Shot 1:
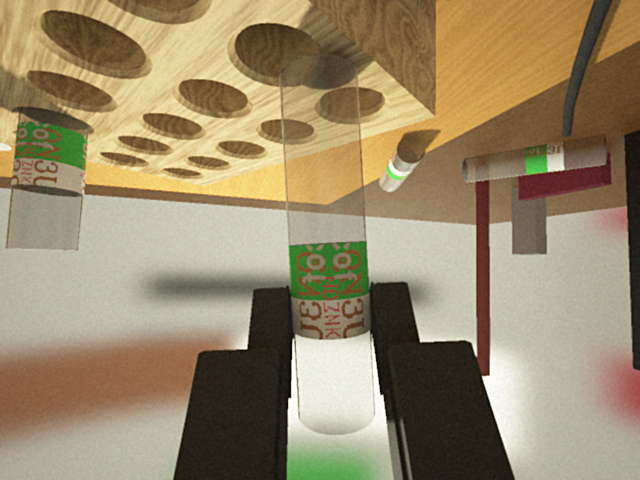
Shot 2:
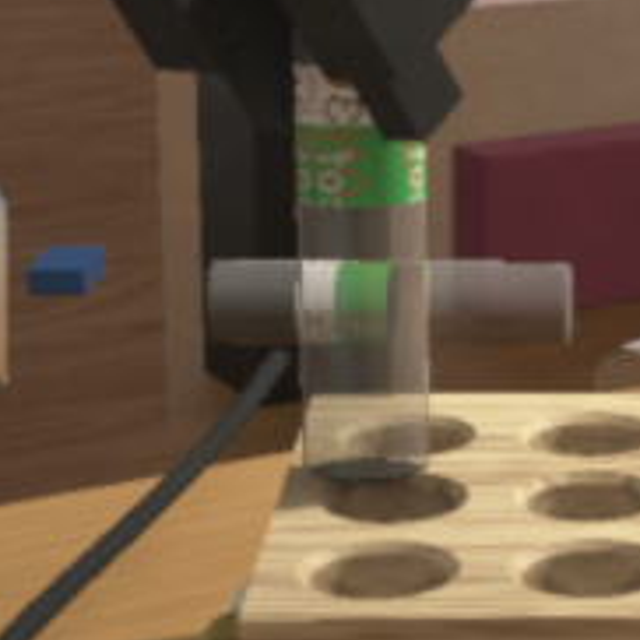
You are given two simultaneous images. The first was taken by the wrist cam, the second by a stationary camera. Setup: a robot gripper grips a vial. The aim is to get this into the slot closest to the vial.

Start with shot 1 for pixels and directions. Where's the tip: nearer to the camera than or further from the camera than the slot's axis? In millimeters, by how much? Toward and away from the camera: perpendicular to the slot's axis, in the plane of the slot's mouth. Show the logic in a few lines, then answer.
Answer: Shot 1: tip at (318, 74), slot at (277, 60)
Shot 2: tip at (366, 469), slot at (393, 496)
Let g be the gap along the axis, d the offset away from shot 1's camera, and s the offset to the right in shot 1
s ≈ 13.1 mm
In shot 1 it looks 2.7 mm out along the axis: 0.83 g + 0.55 d - 0.04 s = 2.7
In shot 2 it looks -5.3 mm across the axis (right is positive): 0.79 d - 0.62 s = -5.3
Solving: g = 1.5 mm, d = 3.6 mm
Final answer: 3.6 mm further
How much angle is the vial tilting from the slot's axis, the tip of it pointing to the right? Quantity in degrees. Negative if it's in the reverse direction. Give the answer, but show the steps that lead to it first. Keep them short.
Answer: Tip at (318, 74)
50 mm back along its center line: (326, 226)
If it were straight, that would be at (313, 226)
The difference has a component of 14.0 px to the right
At about 3.08 px/mm, that's 14.0 / 3.08 = 4.5 mm
Its tail end leans asin(4.5 / 50) = 5° that way, so its tip points to the left
Final answer: -5
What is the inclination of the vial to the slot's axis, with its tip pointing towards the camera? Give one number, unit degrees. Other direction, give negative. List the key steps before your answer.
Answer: If it were straight, the vial would be seen about 58° from end-on
It's seen about 62° from end-on
Its tail end leans 62 - 58 = 4° further from the camera, so its tip points nearer to the camera
Final answer: 4
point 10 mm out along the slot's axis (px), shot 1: (276, 90)
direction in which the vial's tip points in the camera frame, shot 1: [-0.05, -1.00, -0.01]
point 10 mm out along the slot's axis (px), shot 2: (392, 448)
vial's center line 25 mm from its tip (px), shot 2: (364, 348)
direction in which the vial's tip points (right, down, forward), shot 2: [0.01, 1.00, 0.07]
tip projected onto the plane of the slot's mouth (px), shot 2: (366, 476)
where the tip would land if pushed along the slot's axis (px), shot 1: (318, 70)
